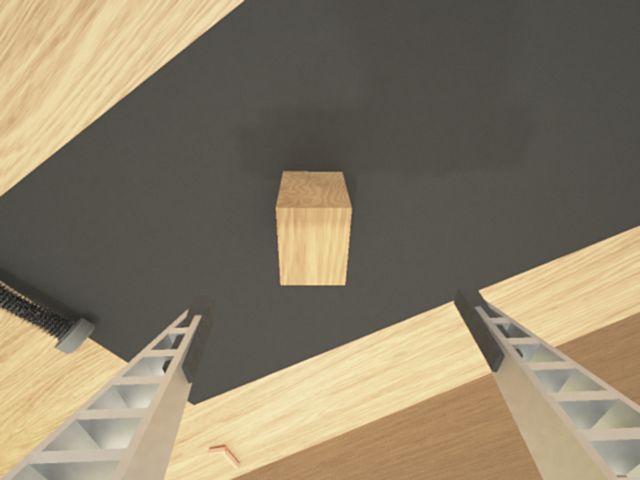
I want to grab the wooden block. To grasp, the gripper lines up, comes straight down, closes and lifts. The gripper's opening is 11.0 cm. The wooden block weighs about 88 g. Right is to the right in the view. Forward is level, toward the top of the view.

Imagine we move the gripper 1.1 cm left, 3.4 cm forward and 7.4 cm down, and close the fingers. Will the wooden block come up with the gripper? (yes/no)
no

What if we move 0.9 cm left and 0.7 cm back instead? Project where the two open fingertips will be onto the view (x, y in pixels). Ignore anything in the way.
(200, 313) and (433, 306)

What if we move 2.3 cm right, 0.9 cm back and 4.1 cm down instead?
(276, 263) and (461, 258)

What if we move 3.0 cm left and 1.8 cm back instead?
(160, 331) and (385, 324)

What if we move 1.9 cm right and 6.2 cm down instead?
(272, 232) and (445, 227)

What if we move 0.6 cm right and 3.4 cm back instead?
(240, 350) and (450, 343)

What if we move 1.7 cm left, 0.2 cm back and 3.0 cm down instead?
(199, 267) and (400, 261)

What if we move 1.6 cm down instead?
(224, 279) and (441, 273)

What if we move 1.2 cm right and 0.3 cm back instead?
(244, 306) and (479, 299)
